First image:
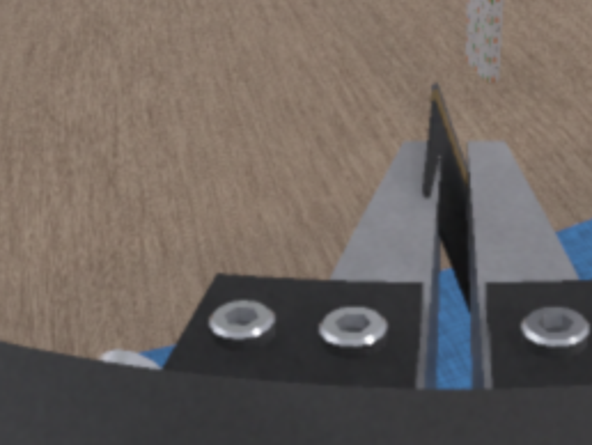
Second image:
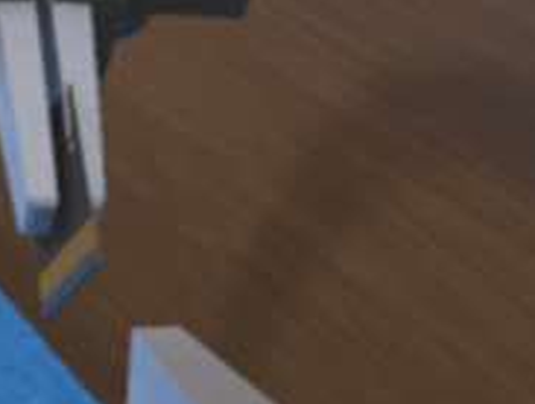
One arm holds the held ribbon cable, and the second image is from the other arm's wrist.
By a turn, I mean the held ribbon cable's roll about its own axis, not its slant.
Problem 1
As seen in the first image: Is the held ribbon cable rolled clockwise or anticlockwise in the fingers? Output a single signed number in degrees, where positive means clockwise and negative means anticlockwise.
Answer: -18
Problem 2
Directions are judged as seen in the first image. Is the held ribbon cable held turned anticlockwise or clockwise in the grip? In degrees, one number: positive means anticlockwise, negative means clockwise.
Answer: 18
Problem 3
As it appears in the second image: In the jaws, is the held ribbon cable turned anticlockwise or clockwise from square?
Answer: clockwise
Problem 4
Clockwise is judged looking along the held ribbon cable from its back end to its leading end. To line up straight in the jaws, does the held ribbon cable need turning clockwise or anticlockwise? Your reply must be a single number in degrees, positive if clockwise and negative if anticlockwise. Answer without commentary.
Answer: 18
